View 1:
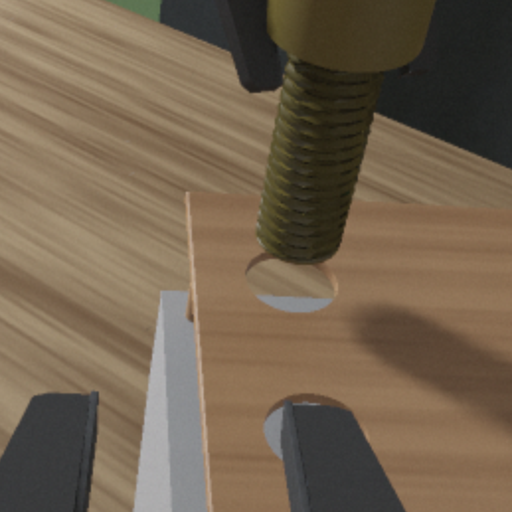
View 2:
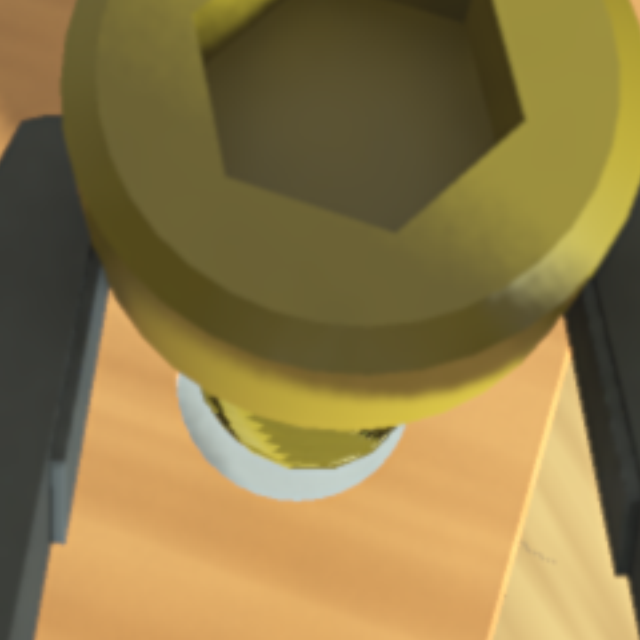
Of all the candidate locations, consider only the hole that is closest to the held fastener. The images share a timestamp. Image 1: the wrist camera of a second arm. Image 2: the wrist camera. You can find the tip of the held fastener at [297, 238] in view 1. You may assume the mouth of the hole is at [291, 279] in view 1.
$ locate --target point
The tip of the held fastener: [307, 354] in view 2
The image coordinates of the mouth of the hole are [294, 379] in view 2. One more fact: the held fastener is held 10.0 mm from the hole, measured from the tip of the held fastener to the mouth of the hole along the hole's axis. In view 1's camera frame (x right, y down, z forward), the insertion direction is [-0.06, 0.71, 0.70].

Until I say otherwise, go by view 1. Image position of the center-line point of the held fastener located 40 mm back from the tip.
[340, 45]

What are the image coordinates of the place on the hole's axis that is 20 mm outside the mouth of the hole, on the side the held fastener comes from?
[312, 196]

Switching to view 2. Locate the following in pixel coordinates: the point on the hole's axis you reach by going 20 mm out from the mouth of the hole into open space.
[302, 311]

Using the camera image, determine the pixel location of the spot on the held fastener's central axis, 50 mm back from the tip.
[347, 121]

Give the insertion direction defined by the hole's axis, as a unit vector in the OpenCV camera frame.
[0.03, 0.41, 0.91]

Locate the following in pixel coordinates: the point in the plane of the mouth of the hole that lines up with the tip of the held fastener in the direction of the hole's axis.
[303, 386]

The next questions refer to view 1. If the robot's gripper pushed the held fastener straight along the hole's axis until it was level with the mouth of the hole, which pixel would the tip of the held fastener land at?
[287, 278]

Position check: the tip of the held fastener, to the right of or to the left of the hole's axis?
left

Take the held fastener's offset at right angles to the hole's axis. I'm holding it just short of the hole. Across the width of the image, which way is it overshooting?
To the left.

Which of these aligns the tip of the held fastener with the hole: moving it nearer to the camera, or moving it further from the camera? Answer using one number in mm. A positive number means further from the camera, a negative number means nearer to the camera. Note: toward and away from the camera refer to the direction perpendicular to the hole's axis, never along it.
0

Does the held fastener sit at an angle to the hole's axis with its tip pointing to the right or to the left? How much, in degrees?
right, 1 deg

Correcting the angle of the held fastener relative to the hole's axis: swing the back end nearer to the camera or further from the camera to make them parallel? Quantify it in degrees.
nearer, 1 deg

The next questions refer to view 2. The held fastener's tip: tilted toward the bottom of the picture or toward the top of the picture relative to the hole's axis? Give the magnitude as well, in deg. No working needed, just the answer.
up, 1 deg

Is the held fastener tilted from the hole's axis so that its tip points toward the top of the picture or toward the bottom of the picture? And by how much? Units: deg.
up, 1 deg
